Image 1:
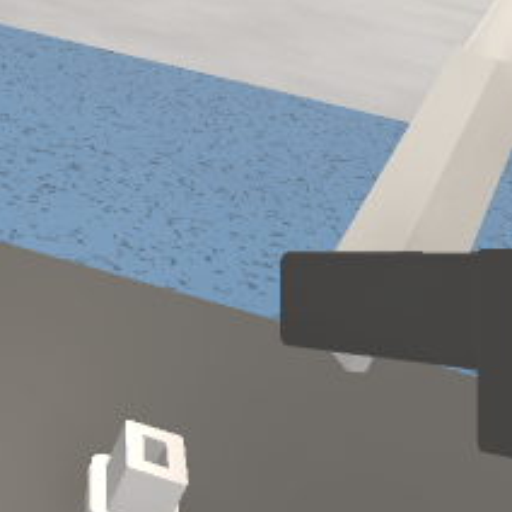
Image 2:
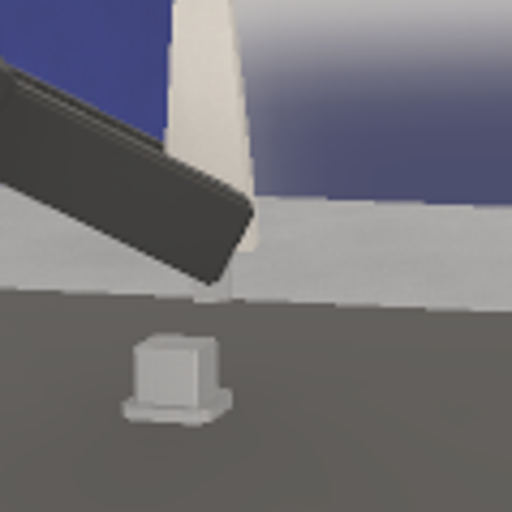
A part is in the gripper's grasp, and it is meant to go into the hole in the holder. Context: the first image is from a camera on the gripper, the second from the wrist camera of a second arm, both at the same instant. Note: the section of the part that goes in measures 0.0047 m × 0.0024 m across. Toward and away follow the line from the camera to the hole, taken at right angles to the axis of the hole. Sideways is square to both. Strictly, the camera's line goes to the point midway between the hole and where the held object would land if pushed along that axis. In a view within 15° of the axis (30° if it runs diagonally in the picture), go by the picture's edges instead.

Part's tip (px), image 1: (346, 361)
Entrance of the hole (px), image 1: (155, 451)
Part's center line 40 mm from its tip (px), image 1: (494, 66)
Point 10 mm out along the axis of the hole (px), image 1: (184, 389)
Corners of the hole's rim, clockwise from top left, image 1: (143, 435), (165, 442), (167, 467), (145, 460)
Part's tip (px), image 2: (212, 300)
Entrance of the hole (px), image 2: (175, 342)
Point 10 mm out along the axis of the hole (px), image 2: (172, 273)
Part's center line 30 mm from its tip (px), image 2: (205, 69)
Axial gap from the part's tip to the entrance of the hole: 12 mm
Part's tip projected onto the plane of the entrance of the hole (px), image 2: (216, 390)
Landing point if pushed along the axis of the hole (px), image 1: (307, 430)

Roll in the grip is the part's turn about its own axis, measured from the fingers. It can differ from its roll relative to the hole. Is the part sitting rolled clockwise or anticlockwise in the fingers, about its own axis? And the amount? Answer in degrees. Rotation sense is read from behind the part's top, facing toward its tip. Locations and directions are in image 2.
Clockwise, 17 degrees

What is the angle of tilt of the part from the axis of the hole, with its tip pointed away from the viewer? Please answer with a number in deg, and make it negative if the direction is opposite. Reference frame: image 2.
-2

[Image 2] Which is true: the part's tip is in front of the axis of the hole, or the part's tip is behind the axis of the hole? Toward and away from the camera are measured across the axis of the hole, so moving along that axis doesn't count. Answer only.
In front

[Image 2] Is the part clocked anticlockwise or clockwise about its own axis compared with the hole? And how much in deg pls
Anticlockwise, 16 degrees

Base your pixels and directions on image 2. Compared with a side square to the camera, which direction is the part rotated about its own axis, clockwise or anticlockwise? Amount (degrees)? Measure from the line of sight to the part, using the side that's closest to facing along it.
Hard to tell from this view: somewhere between 31 degrees clockwise and 24 degrees anticlockwise. I'd look again from closer, or from another side.

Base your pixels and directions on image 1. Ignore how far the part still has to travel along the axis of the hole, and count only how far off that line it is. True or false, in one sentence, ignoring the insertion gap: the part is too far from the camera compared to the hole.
True, it is too far from the camera.
